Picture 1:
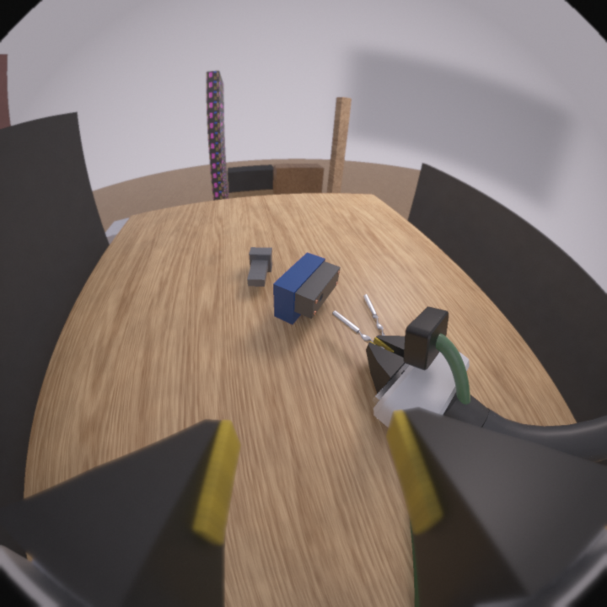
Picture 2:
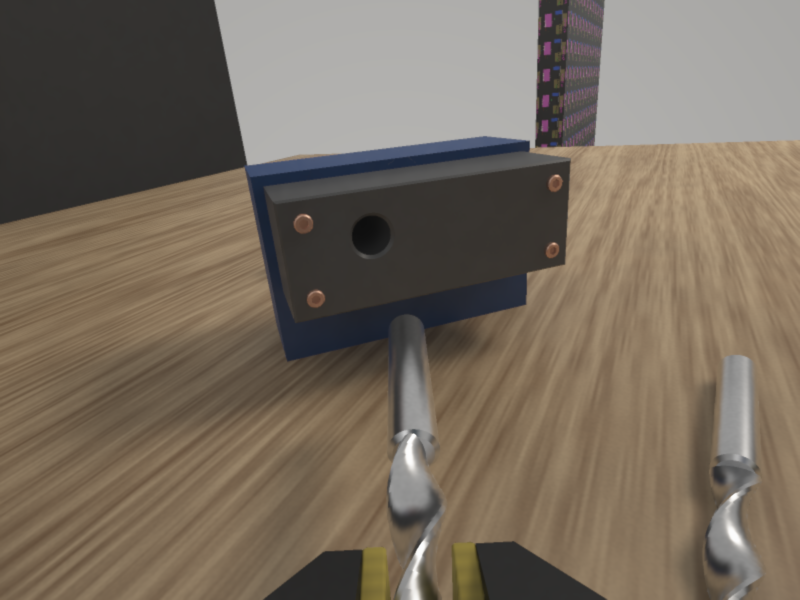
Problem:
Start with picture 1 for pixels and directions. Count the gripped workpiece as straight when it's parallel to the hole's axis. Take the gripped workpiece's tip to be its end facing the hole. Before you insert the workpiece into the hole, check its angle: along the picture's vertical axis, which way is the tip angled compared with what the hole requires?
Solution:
Up
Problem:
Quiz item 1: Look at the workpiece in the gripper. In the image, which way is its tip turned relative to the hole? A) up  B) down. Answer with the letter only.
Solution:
A
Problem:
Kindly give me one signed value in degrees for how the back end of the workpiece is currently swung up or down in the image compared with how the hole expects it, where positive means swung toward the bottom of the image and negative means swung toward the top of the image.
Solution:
+13°
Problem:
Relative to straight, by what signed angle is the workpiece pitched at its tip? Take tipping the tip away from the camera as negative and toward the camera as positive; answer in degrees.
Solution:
-13°
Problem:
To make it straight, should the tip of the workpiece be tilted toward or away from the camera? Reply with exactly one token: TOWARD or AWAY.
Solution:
TOWARD
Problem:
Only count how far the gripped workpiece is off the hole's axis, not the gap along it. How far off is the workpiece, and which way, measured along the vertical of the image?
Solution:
11 mm toward the bottom
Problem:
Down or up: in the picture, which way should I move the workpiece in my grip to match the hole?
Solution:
up
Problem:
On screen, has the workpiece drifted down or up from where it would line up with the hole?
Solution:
Down
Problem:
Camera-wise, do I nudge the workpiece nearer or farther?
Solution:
nearer
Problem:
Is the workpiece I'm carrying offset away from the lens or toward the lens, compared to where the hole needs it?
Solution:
It's offset away from the lens.
